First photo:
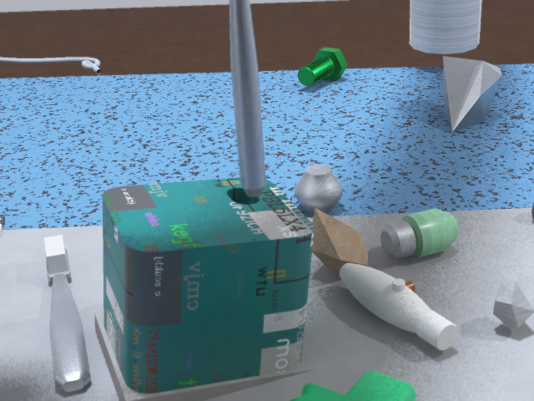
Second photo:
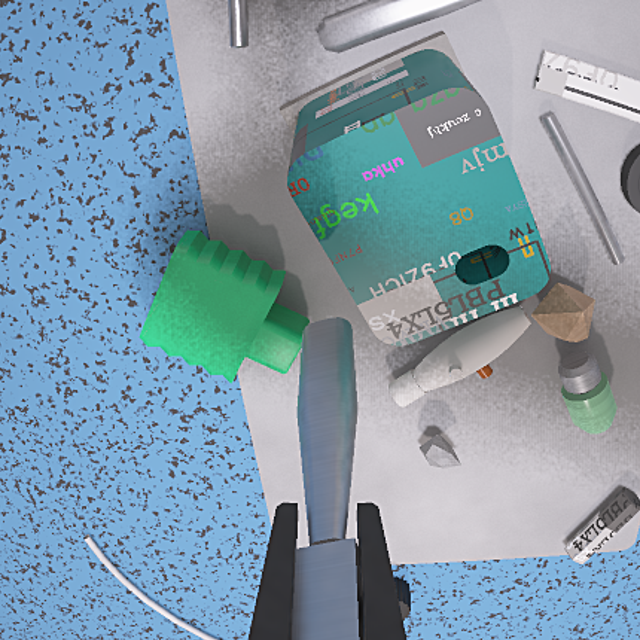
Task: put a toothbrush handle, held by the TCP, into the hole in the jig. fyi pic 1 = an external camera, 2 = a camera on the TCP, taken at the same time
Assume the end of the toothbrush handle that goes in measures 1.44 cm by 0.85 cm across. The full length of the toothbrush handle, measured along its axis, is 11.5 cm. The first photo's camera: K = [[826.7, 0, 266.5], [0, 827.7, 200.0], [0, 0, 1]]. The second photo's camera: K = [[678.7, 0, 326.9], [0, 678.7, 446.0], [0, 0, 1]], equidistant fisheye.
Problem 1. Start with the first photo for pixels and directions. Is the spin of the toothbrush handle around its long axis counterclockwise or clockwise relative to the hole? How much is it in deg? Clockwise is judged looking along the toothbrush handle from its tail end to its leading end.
13° clockwise

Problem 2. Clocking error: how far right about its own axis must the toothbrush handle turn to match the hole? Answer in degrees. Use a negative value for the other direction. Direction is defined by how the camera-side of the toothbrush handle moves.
13

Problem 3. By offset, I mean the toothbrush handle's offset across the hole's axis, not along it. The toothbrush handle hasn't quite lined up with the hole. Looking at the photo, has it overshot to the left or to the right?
It has overshot to the right.

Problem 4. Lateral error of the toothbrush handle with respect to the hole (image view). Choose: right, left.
Right

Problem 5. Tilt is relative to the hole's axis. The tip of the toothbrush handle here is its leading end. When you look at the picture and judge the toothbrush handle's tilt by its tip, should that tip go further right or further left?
The tip should go further left.

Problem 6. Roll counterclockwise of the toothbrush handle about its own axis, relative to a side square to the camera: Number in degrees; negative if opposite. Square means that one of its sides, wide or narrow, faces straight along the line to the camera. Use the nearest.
6

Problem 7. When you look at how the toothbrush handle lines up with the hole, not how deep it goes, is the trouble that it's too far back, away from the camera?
No

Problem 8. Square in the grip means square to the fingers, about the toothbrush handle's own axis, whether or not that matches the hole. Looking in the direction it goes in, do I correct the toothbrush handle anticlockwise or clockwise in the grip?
clockwise

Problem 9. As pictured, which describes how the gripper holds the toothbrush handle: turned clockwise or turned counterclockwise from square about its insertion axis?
It's held turned counterclockwise from square.

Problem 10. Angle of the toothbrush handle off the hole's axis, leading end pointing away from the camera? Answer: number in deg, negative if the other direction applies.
-1

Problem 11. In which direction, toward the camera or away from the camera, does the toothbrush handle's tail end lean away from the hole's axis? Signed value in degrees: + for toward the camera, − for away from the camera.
-1
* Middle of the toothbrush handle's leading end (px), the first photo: (253, 192)
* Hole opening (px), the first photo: (243, 196)
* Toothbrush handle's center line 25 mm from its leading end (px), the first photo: (248, 124)
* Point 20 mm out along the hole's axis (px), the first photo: (245, 150)
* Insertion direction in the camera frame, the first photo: [-0.07, 0.92, 0.39]
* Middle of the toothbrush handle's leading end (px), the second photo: (327, 327)
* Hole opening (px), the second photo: (482, 265)
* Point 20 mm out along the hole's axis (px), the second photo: (494, 298)
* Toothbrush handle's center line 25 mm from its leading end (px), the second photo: (327, 369)
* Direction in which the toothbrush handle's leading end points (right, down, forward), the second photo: [0.00, -0.59, 0.81]
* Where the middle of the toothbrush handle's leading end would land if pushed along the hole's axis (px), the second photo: (327, 288)
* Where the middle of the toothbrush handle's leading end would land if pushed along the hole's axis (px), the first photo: (250, 248)
